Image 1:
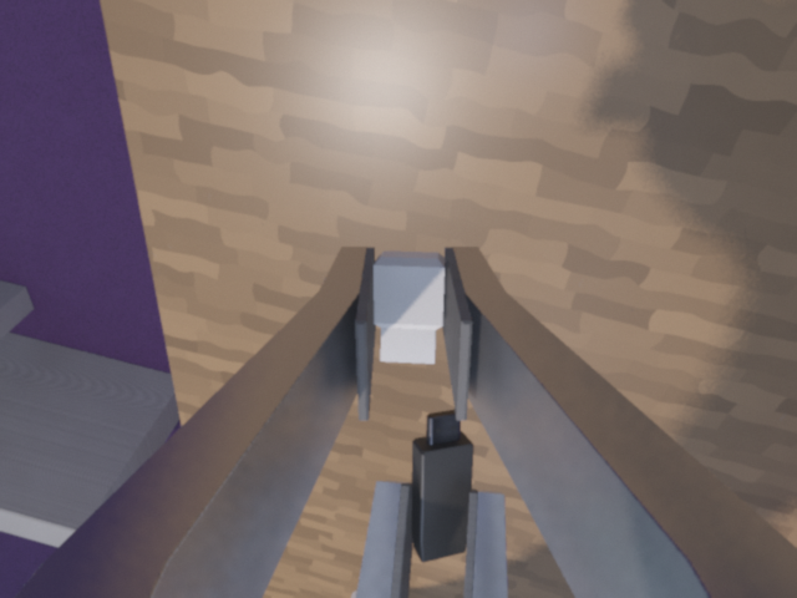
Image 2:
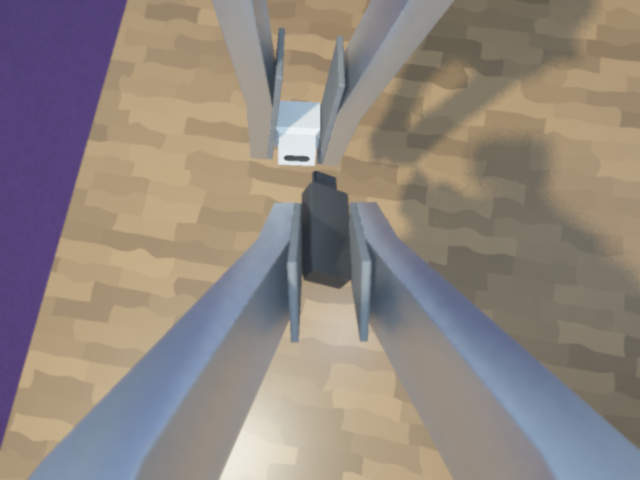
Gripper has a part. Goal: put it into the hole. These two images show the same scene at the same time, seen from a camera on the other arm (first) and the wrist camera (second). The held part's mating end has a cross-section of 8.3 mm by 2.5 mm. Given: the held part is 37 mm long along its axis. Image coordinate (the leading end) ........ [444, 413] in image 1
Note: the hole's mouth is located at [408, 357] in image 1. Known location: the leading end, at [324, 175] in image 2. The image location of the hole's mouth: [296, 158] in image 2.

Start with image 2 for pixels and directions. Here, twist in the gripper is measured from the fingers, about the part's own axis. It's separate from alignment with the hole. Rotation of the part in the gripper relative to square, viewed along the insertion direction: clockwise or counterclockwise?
Clockwise

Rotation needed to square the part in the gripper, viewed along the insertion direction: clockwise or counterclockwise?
Counterclockwise

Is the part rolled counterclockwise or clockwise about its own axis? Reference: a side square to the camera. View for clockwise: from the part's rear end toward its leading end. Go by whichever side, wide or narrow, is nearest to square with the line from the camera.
Clockwise

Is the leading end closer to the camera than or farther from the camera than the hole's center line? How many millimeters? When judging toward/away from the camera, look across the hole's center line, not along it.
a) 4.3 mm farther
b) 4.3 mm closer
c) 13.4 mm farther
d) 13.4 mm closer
b

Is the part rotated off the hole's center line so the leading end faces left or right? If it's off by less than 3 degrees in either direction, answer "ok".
ok

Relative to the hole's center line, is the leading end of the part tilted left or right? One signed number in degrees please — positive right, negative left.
0

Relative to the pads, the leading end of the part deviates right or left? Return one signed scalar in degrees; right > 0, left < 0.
0

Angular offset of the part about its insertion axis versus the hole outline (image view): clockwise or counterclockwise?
clockwise

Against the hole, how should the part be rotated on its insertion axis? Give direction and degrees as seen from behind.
Anticlockwise 24°
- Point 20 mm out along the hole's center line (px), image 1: [407, 434]
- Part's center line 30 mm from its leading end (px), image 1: [440, 526]
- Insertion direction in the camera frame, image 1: [0.01, -0.96, -0.29]
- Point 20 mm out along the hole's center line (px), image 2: [295, 206]
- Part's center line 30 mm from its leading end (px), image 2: [326, 258]
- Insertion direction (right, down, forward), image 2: [-0.01, -0.84, 0.55]
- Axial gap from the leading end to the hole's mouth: 11.2 mm
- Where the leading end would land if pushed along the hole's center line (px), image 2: [323, 149]
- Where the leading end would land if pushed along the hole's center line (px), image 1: [445, 367]

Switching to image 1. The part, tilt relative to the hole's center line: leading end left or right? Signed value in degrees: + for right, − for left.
0
